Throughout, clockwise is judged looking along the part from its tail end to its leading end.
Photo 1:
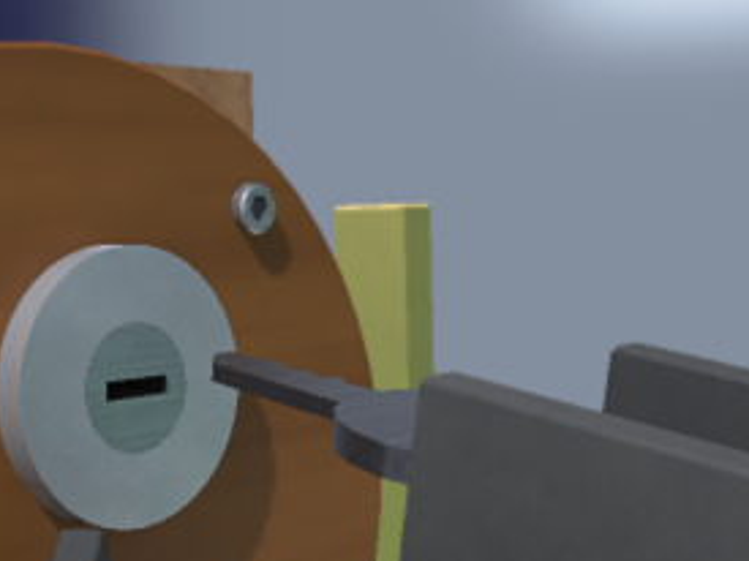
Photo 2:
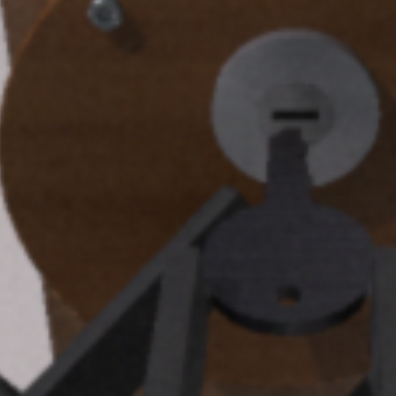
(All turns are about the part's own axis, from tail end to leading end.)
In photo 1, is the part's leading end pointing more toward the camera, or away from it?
away
